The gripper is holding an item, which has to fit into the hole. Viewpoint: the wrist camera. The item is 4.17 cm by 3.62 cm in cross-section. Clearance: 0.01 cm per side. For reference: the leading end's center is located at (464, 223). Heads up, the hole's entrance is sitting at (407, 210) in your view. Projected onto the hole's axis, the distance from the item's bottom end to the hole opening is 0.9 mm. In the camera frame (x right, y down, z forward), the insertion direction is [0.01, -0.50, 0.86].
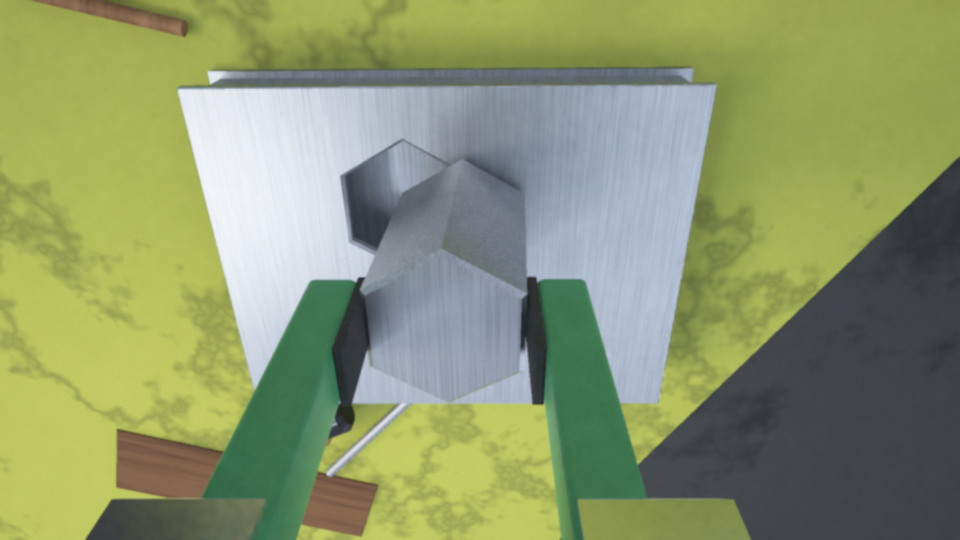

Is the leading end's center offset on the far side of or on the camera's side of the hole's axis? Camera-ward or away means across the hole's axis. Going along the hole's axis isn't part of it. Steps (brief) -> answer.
Leading end at (464, 223), hole at (407, 210)
Gap along the axis ≈ 0.9 mm
Pushed straight in, it lands at (464, 222)
Its miss has a component of 2.0 px away from the camera
Scale that way ≈ 3.0 px/mm
Offset = 2.0 / 3.0 = 0.7 mm
Final answer: far side
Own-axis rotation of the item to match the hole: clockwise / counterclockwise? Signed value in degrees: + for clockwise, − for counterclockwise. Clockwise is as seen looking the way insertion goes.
0
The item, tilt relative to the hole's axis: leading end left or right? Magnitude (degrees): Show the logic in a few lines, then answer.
Leading end at (464, 223)
50 mm back along its center line: (447, 314)
If it were straight, that would be at (457, 314)
The difference has a component of 9.6 px left
At about 4.28 px/mm, that's 9.6 / 4.28 = 2.2 mm
Its back end leans asin(2.2 / 50) = 3° that way, so its leading end points right
Final answer: right, 3°
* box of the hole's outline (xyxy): [344, 146, 468, 267]
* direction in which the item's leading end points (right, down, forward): [0.05, -0.50, 0.86]
